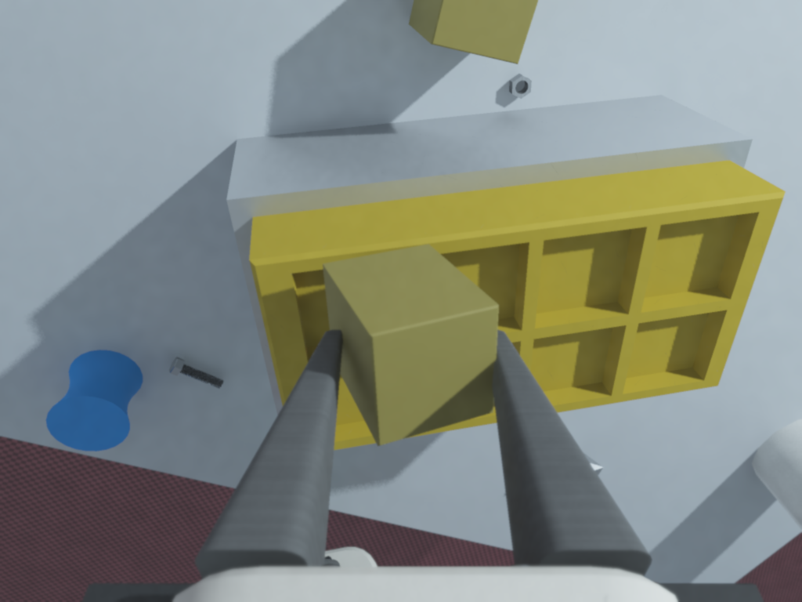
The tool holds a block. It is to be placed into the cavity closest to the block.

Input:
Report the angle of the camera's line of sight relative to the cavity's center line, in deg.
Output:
35
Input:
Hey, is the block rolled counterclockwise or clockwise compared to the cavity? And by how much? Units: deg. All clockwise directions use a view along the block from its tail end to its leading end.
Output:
2° clockwise
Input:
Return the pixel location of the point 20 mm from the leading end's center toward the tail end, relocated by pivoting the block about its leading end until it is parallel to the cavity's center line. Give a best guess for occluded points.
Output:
(388, 336)
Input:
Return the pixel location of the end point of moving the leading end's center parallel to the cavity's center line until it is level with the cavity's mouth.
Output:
(375, 284)
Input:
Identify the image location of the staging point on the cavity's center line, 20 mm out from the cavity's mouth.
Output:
(361, 345)
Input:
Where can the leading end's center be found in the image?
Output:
(379, 302)
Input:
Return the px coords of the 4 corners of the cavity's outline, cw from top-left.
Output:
(291, 273), (405, 258), (410, 347), (307, 362)
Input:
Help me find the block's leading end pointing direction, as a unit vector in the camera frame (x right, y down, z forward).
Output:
[-0.36, -0.43, 0.83]
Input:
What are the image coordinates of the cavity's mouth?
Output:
(354, 312)
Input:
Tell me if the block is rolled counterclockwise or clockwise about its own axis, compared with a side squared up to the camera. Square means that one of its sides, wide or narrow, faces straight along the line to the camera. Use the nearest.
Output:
clockwise
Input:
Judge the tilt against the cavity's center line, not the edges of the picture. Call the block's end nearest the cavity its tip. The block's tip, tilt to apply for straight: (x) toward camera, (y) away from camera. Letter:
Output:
x
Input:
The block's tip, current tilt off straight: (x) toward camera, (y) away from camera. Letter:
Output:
y
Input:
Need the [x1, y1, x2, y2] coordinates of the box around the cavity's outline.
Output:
[291, 258, 410, 362]
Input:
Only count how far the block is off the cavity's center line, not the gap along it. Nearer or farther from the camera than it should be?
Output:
nearer
